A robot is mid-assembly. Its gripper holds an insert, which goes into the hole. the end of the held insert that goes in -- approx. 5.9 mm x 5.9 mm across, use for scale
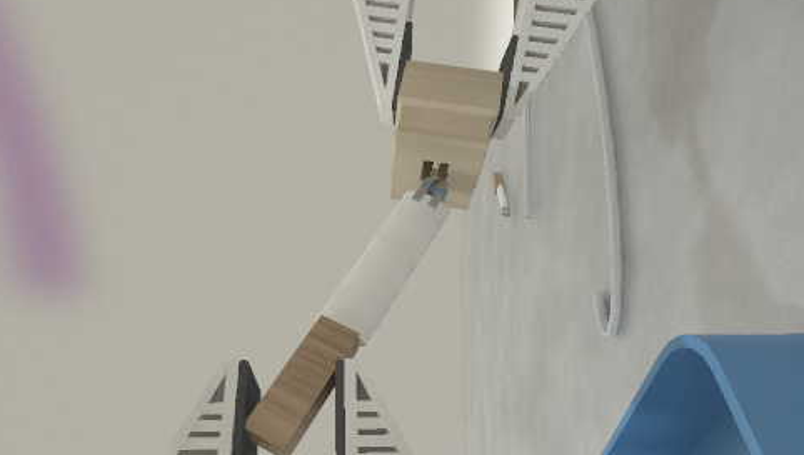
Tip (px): (441, 183)
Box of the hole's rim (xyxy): [420, 161, 450, 184]
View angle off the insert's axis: 43.5°
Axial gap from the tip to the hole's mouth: 2.0 mm
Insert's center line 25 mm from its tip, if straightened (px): (427, 264)
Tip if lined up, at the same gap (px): (433, 179)
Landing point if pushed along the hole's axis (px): (442, 177)

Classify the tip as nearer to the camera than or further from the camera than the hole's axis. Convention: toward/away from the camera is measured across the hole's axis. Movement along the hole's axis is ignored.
Further

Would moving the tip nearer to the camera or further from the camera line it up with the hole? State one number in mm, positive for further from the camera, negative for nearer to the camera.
-0.8

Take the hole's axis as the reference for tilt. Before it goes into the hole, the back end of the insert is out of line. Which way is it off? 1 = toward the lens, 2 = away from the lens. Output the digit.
1

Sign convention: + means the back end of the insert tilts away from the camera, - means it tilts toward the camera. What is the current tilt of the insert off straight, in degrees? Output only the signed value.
-2.3

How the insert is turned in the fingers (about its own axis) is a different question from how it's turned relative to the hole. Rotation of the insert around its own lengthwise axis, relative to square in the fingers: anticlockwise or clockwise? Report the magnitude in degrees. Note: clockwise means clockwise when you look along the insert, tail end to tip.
Clockwise, 0.9°

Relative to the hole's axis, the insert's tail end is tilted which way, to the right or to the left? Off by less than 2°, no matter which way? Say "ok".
Left

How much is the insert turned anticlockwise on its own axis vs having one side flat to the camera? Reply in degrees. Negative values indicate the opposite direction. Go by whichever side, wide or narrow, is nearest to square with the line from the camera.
17.2
